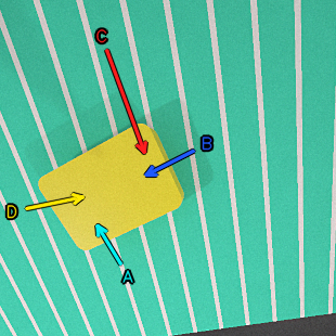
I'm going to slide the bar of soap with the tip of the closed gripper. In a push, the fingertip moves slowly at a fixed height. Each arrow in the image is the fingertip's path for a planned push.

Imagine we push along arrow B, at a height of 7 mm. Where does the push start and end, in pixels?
From (193, 151) to (146, 174)

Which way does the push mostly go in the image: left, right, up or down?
left

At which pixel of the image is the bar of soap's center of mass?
(116, 191)

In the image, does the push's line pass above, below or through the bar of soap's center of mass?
Through it

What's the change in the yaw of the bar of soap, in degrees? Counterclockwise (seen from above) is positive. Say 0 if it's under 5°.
0
